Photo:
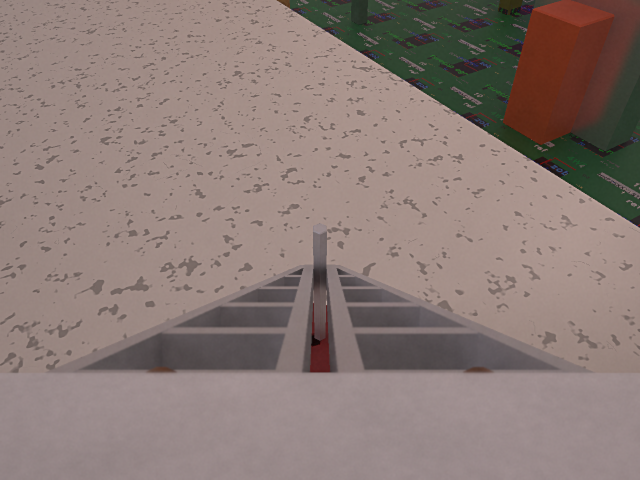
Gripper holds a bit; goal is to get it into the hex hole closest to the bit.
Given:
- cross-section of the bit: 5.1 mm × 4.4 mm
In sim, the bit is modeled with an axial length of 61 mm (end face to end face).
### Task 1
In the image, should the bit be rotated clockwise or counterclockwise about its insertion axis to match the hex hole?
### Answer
clockwise
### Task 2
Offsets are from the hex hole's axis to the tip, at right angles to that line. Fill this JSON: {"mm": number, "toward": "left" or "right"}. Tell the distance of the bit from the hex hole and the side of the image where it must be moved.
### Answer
{"mm": 2, "toward": "left"}
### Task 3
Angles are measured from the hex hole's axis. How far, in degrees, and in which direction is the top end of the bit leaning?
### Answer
2° to the right
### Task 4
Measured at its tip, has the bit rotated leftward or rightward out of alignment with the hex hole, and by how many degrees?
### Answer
Leftward, 2°
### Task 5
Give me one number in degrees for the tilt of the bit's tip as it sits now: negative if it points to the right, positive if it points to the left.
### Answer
+2°
